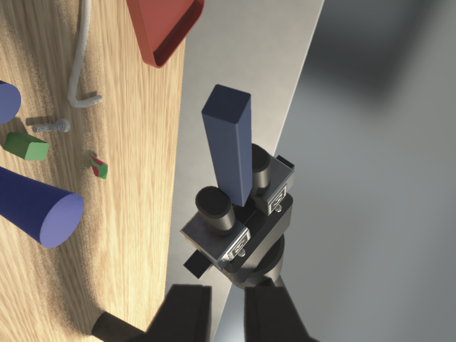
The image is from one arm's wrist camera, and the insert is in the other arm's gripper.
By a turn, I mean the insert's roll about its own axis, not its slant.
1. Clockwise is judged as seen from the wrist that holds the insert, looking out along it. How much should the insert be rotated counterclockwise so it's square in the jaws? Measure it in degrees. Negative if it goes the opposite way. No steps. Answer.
17.8
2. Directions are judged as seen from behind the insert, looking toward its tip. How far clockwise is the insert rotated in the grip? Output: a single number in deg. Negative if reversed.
17.8
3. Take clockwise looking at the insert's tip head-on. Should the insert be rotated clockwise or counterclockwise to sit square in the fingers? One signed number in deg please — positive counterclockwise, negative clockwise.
-17.8
